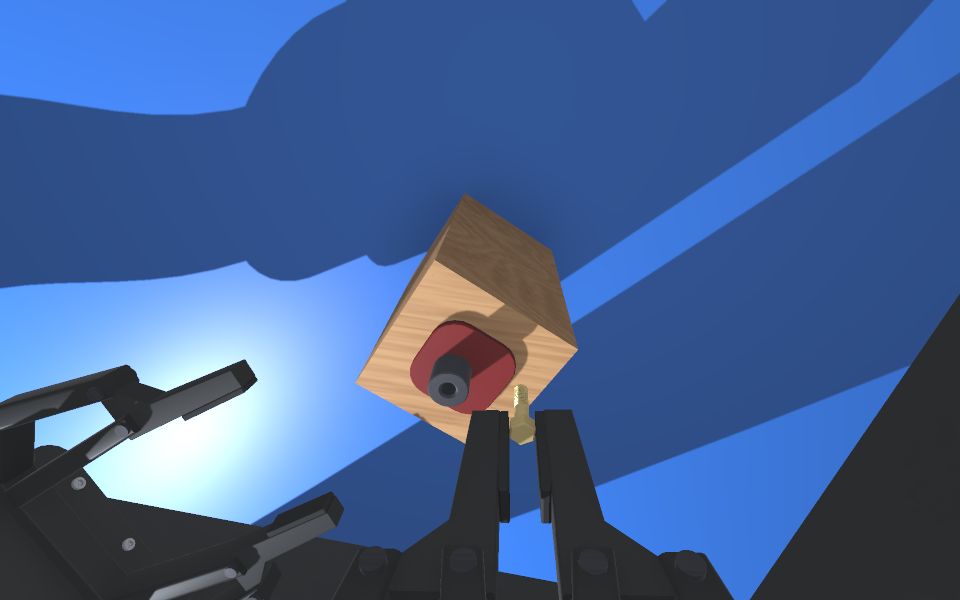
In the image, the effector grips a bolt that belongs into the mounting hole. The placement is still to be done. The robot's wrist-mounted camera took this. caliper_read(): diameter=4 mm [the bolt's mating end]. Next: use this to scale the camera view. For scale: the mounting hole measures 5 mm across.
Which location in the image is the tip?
x=520, y=389

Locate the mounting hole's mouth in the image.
x=448, y=390

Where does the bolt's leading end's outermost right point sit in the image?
x=527, y=390

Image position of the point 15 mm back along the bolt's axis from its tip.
x=522, y=424

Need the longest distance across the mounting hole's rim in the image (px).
15 px

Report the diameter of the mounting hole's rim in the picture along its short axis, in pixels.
13 px

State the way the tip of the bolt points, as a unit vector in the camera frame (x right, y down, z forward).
[0.06, -0.41, 0.91]

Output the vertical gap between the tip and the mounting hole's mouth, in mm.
16 mm

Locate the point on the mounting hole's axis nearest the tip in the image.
x=441, y=422

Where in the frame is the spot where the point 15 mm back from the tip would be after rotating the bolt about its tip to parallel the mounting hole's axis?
x=522, y=424

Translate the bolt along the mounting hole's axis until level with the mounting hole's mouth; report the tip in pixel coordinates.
x=519, y=359

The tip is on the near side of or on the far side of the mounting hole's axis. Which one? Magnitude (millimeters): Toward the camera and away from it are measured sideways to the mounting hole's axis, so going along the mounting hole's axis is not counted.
Near side, 14 mm

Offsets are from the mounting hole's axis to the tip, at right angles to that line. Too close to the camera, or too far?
Too close.

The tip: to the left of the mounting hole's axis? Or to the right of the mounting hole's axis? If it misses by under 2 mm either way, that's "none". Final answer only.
Right

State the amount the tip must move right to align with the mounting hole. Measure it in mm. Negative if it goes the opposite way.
-22

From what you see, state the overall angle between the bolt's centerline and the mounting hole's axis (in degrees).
0.0 degrees
